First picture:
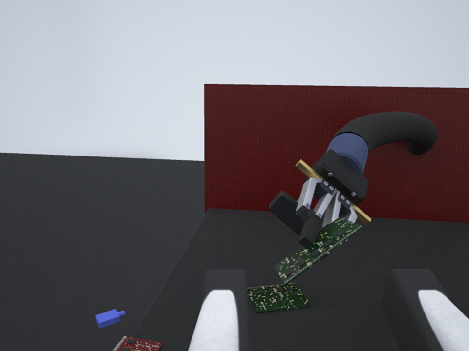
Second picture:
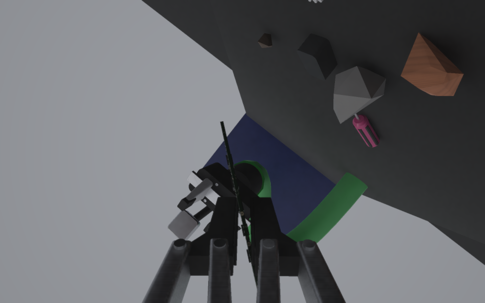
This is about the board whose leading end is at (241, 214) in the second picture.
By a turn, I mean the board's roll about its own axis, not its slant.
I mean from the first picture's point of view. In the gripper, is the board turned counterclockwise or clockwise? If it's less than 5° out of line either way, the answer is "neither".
Clockwise
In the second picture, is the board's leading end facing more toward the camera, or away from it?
Away
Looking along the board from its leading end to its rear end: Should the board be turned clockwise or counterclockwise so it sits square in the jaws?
Counterclockwise
